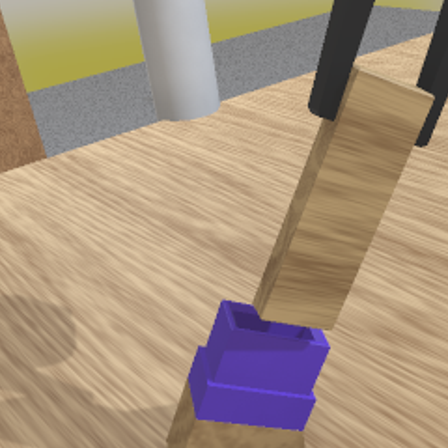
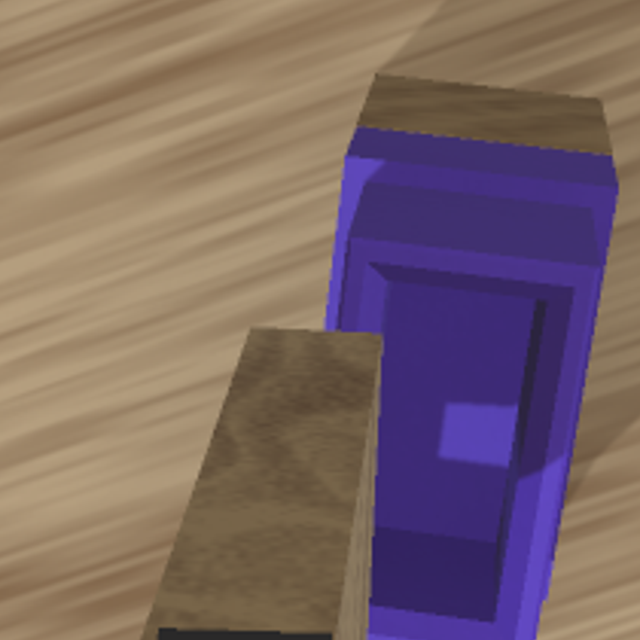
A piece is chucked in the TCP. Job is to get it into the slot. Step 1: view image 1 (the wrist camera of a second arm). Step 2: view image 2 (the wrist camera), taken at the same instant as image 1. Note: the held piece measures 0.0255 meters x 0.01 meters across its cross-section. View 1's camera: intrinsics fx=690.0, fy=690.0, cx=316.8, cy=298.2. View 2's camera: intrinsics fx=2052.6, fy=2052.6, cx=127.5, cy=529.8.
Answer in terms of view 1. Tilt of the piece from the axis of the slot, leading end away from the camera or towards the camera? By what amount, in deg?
Towards, 1°
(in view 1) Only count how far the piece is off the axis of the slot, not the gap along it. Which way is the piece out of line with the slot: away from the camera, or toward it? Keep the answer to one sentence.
It is out of line toward the camera.
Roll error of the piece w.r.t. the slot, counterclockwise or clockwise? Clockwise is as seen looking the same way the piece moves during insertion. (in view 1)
Counterclockwise
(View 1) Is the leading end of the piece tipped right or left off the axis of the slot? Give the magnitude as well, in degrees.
Left, 1°
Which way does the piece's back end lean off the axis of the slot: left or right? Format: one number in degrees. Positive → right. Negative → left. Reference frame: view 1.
1
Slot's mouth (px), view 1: [276, 322]
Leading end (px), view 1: [291, 318]
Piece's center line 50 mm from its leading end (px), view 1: [350, 175]
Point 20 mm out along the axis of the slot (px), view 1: [296, 271]
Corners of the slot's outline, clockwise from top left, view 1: [233, 305], [309, 319], [318, 339], [240, 325]
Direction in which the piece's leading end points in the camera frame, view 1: [-0.36, 0.85, 0.37]
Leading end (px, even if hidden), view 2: [311, 483]
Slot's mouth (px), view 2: [441, 464]
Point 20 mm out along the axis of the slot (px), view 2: [432, 557]
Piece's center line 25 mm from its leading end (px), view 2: [281, 621]
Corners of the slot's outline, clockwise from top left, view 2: [385, 286], [547, 306], [494, 632], [342, 610]
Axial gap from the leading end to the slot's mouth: 0.0078 m
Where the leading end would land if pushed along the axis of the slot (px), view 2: [319, 450]
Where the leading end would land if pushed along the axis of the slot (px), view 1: [283, 338]
